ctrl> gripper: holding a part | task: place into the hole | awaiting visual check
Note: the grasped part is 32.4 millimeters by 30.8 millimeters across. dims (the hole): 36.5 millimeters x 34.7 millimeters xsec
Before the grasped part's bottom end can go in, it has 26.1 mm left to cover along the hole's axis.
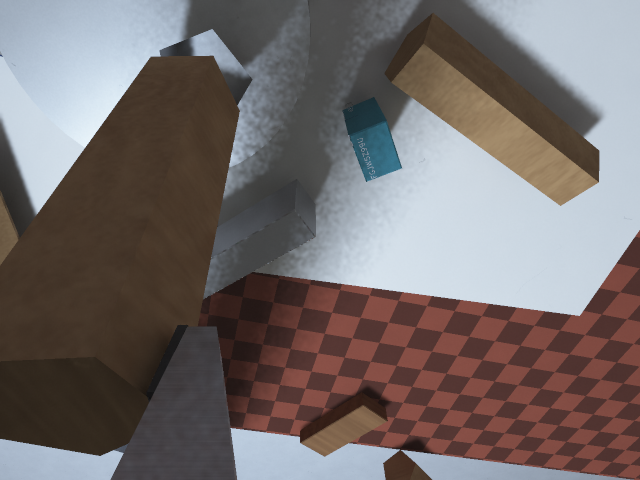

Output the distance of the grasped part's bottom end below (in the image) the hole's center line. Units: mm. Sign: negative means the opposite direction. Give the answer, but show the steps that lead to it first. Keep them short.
Tip at (190,97), hole at (204,80)
Gap along the axis ≈ 26.1 mm
Pushed straight in, it lands at (207,81)
Its miss has a component of 1.4 px down in the image
Scale that way ≈ 2.66 px/mm
Offset = 1.4 / 2.66 = 0.5 mm
So: +0.5
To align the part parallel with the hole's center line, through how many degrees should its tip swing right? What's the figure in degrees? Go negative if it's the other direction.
+2
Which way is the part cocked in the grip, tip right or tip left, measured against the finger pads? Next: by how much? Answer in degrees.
Left, 3°
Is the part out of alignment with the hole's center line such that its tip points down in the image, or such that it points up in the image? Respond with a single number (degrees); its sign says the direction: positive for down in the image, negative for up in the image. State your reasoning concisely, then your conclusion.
Tip at (190,97)
50 mm back along its center line: (157,178)
If it were straight, that would be at (140,146)
The difference has a component of 33.5 px down in the image
At about 3.88 px/mm, that's 33.5 / 3.88 = 8.6 mm
Its rear end leans asin(8.6 / 50) = 10° that way, so its tip points up in the image
So: -10
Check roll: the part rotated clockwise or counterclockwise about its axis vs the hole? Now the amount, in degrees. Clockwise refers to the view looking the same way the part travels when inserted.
Clockwise, 19°
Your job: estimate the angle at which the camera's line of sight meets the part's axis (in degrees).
26°
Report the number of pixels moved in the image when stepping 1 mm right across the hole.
2.5
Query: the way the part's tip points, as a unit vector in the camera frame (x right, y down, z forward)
[-0.06, -0.67, 0.74]
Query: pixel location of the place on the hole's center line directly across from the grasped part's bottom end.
(188,95)
